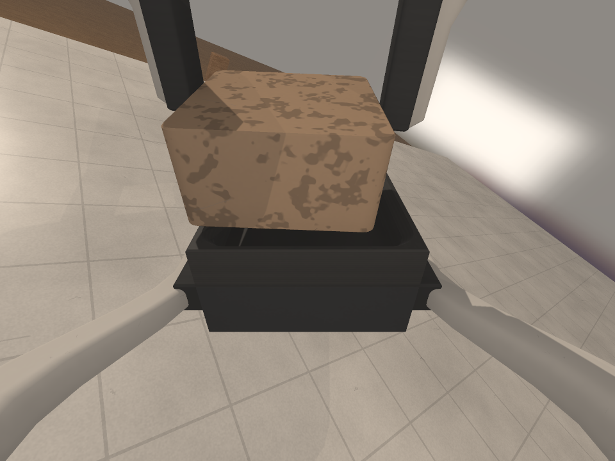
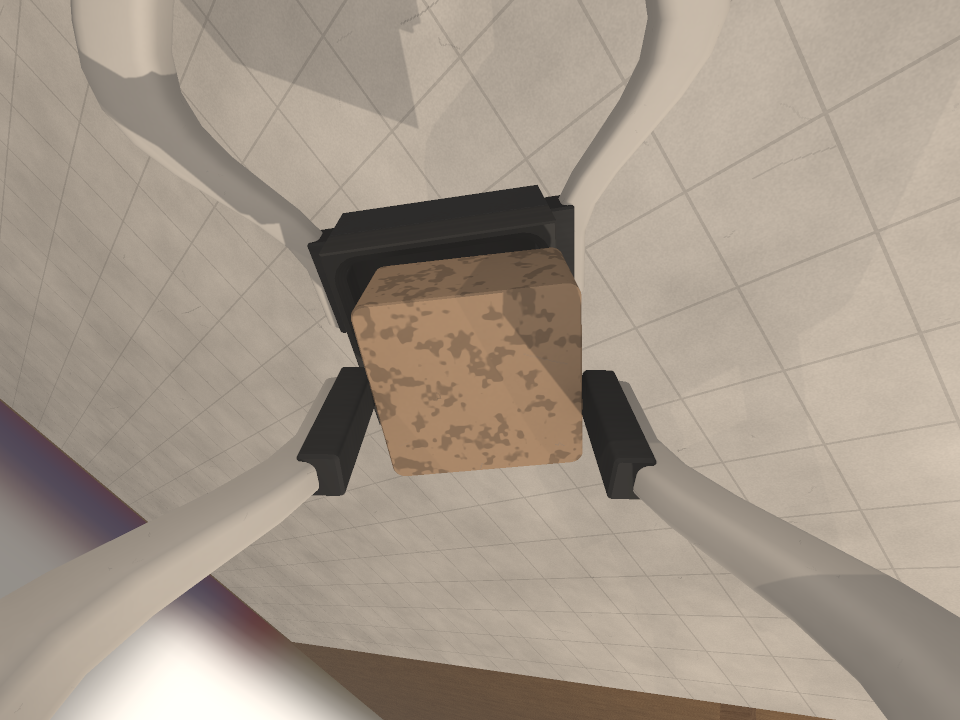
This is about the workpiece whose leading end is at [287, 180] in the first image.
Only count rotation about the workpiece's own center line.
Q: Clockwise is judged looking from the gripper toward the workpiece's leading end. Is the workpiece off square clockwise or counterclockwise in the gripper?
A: counterclockwise
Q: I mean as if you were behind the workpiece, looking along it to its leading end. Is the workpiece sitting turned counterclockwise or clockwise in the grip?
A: counterclockwise
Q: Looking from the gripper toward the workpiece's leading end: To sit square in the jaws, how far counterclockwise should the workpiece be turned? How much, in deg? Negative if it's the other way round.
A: -7.4
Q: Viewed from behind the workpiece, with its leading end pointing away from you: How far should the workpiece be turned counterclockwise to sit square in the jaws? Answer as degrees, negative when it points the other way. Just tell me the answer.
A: -7.4
